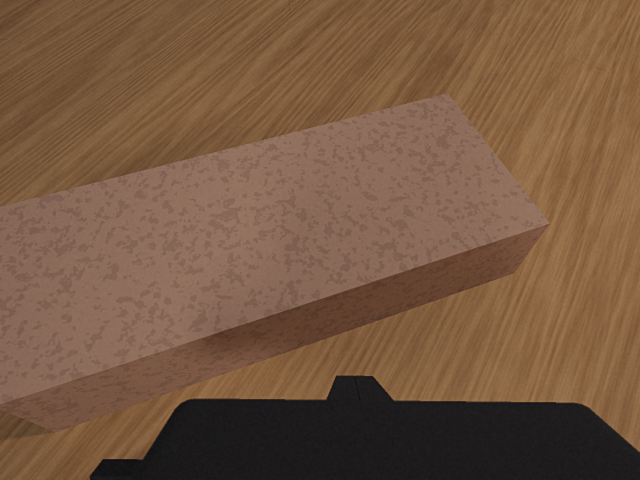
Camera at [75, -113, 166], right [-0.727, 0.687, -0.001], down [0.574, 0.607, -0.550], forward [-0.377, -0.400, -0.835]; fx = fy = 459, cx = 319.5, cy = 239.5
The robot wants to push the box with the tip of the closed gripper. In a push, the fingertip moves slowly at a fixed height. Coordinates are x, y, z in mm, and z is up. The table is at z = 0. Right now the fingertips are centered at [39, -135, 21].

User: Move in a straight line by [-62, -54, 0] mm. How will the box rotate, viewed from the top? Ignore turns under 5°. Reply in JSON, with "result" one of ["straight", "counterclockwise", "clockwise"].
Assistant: {"result": "counterclockwise"}

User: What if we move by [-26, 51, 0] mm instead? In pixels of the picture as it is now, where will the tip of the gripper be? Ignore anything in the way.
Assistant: [543, 452]

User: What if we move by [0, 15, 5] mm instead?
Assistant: [390, 416]
